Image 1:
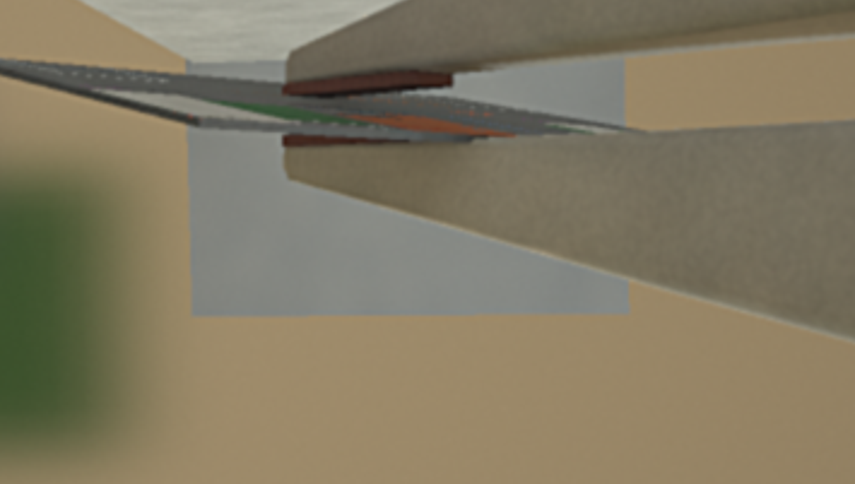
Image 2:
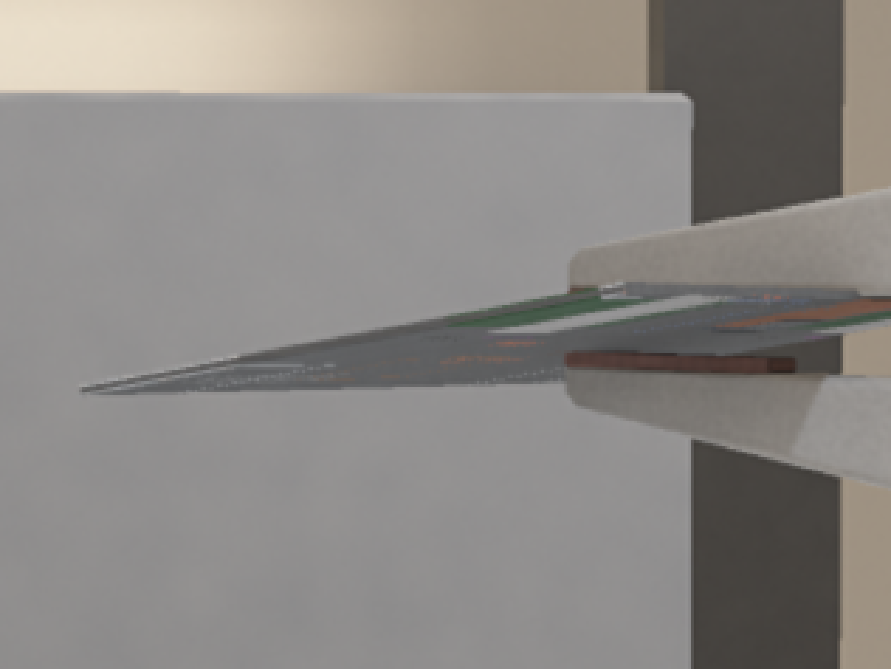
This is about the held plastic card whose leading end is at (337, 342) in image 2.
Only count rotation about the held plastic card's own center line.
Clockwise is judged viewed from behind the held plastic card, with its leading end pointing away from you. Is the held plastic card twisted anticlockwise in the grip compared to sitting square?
No
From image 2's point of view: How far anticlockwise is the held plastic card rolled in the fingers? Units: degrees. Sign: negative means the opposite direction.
11
